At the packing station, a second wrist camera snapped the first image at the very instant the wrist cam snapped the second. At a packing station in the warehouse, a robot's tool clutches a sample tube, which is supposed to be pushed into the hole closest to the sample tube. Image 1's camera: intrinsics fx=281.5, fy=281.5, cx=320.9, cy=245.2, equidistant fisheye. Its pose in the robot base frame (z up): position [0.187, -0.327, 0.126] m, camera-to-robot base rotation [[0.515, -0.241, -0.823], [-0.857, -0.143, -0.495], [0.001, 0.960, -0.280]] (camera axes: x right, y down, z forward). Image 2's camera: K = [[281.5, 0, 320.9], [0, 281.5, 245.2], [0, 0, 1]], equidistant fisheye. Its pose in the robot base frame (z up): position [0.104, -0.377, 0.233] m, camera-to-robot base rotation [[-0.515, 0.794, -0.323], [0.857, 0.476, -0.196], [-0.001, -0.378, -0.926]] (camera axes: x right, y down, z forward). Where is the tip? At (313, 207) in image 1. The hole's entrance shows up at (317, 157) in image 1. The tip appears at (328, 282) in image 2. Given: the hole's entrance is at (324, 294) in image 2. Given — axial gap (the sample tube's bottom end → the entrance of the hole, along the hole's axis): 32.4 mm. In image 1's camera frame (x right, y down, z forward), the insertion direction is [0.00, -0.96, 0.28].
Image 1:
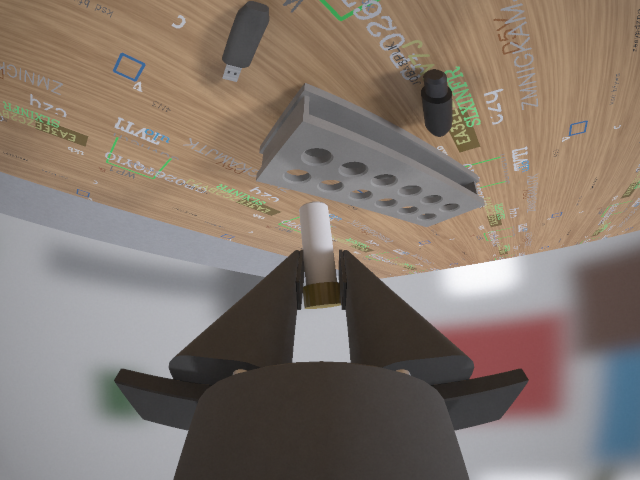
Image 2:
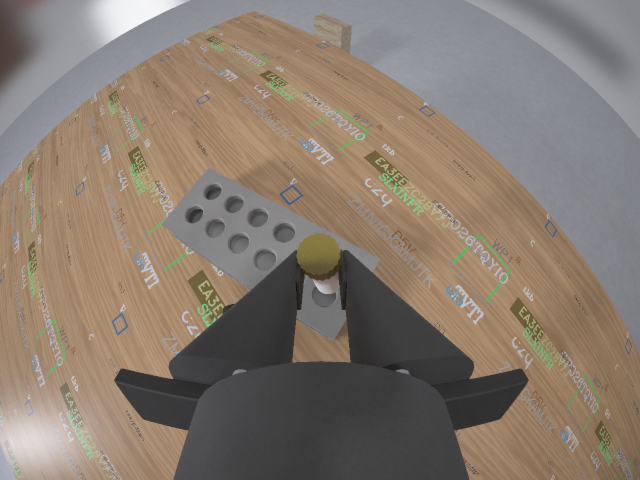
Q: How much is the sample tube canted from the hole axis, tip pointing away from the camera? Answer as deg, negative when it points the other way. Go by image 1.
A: 1
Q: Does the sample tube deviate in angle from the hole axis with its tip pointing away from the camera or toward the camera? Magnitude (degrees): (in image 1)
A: away, 1°
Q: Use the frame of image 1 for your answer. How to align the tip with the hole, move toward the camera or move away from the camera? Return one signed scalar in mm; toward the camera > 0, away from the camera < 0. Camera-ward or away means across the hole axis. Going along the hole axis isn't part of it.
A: 0.9
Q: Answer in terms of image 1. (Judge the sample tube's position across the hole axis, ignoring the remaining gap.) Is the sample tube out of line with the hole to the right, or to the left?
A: left
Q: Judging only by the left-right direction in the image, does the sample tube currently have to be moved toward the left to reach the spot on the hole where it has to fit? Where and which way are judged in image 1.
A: No
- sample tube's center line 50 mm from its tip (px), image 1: (323, 298)
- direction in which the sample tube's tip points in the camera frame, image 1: [-0.11, -0.95, 0.30]
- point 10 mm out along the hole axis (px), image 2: (325, 291)
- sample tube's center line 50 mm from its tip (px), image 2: (319, 256)
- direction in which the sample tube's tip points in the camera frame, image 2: [0.11, 0.36, 0.93]
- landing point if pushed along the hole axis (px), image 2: (327, 293)
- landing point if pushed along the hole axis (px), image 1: (313, 158)
